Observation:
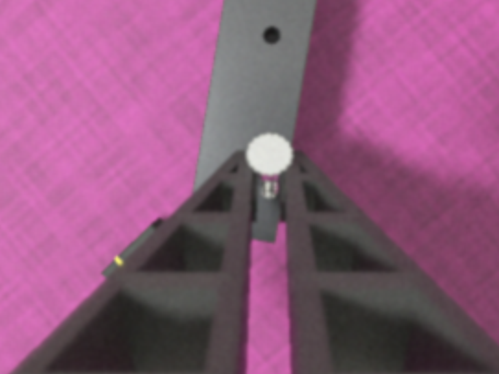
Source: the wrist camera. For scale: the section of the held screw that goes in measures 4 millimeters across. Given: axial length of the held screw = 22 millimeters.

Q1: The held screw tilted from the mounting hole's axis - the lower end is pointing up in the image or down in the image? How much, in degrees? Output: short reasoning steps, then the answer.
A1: Lower end at (269, 190)
20 mm back along its center line: (269, 156)
If it were straight, that would be at (265, 204)
The difference has a component of 46.1 px up in the image
At about 4.67 px/mm, that's 46.1 / 4.67 = 9.9 mm
Its top leans asin(9.9 / 20) = 30° that way, so its lower end points down in the image
Answer: down, 30°
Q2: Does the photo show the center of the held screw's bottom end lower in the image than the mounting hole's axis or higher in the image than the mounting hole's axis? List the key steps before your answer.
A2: Lower end at (269, 190), mounting hole at (271, 35)
Gap along the axis ≈ 1.0 mm
Pushed straight in, it lands at (269, 190)
Its miss has a component of 154.7 px down in the image
Scale that way ≈ 3.96 px/mm
Offset = 154.7 / 3.96 = 39.1 mm
Answer: lower
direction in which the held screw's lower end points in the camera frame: [0.00, 0.46, 0.89]
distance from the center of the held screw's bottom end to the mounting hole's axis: 39.1 mm
